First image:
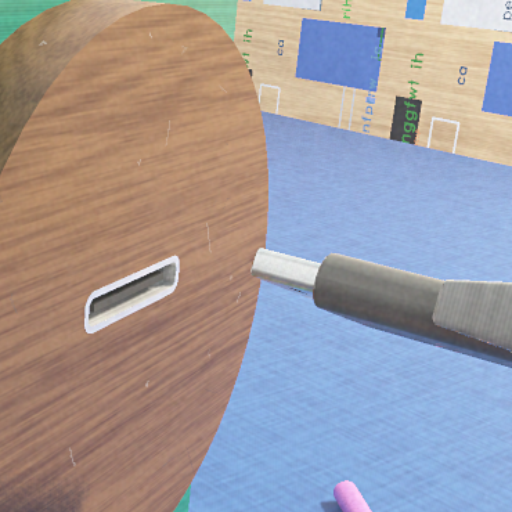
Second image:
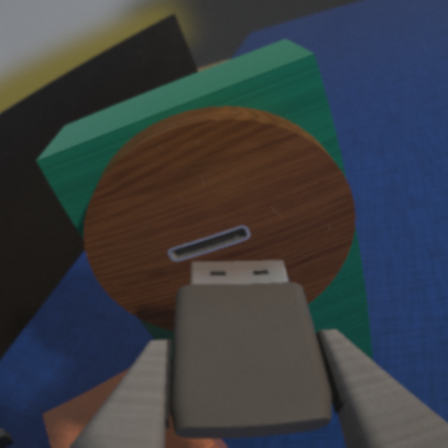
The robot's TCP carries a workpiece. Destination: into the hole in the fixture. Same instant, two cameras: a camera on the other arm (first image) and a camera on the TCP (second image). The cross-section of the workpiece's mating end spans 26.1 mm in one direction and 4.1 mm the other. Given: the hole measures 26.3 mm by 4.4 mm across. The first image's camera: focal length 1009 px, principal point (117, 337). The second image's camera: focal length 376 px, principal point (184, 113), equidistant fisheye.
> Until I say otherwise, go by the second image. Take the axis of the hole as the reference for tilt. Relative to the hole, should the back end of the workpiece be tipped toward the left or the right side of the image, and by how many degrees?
Toward the right side, 2 degrees
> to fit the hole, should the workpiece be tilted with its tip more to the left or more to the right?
left
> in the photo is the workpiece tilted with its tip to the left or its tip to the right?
right
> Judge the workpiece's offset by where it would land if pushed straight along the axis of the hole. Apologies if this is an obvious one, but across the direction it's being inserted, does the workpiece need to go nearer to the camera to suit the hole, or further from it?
further
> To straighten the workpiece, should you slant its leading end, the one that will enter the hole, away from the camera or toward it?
away
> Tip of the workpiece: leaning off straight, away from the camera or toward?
Toward
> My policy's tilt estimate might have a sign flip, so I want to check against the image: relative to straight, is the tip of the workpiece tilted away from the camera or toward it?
The tip is tilted toward the camera.
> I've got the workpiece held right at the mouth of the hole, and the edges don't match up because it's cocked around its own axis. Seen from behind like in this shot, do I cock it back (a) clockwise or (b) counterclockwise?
b
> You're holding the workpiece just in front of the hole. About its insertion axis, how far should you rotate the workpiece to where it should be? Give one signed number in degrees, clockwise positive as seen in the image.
-22°
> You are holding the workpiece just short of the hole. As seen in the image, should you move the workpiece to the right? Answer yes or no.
No
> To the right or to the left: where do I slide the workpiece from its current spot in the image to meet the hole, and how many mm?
To the left, 7.7 mm
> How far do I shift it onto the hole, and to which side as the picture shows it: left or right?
7.7 mm to the left
